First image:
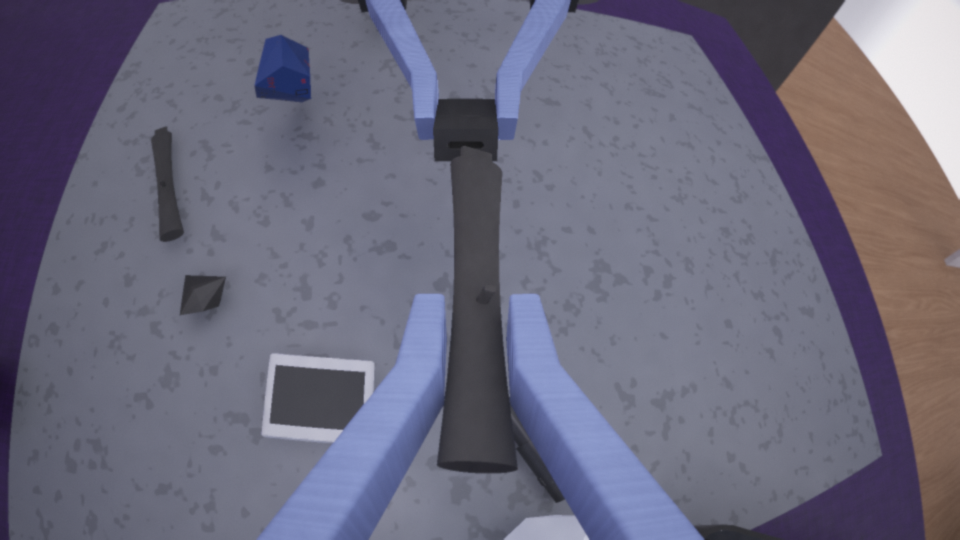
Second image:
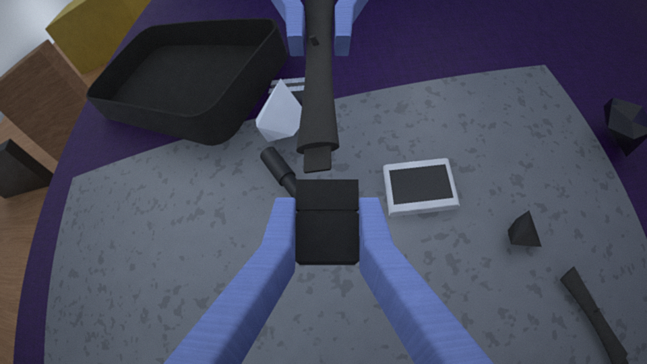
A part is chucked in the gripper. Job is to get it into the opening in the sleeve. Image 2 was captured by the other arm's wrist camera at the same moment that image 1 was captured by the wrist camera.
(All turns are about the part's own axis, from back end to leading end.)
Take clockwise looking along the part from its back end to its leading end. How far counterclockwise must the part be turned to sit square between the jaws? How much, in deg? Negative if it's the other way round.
19
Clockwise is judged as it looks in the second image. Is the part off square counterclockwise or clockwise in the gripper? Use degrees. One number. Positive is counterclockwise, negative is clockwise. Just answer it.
19
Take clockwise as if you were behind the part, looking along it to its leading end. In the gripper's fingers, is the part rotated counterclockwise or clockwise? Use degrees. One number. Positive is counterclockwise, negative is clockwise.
-19
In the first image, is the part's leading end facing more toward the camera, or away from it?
Away
